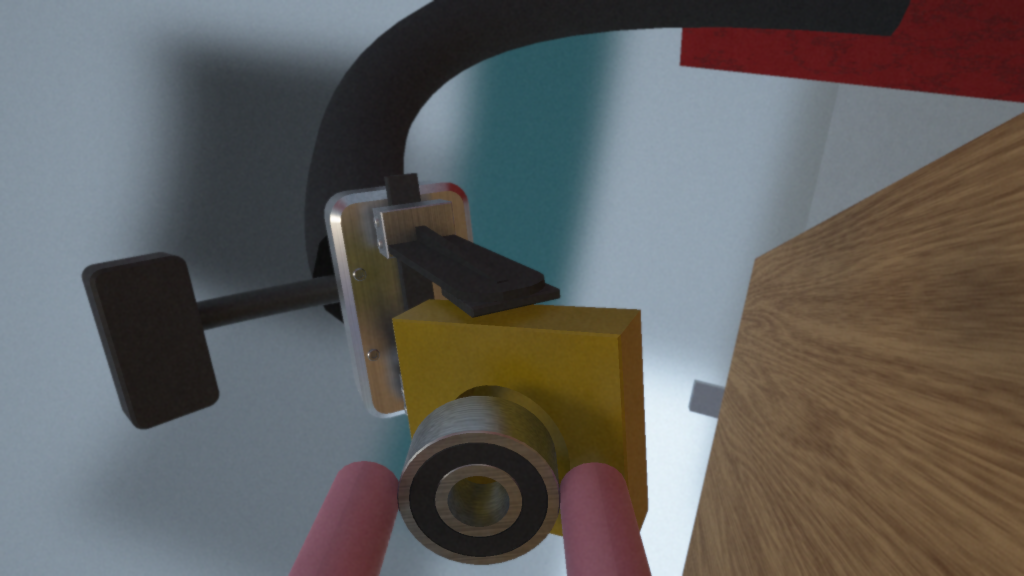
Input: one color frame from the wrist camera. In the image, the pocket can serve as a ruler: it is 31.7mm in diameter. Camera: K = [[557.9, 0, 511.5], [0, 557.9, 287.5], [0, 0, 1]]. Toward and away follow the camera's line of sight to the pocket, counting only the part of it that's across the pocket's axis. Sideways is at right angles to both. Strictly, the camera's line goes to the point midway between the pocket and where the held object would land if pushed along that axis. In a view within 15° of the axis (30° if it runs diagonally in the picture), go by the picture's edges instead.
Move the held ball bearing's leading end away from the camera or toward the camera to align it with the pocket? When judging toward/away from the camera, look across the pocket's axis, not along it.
Away
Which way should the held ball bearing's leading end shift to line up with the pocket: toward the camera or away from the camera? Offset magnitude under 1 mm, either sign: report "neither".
Away
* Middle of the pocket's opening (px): (503, 449)
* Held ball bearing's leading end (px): (482, 460)
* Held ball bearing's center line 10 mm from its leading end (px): (479, 493)
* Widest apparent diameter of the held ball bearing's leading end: 147 px
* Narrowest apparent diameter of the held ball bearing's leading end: 124 px
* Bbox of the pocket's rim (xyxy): [444, 385, 569, 511]
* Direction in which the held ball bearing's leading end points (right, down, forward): [0.01, -0.32, 0.95]
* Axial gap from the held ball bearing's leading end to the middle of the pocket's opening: 10 mm
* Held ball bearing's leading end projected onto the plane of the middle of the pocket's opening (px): (504, 436)
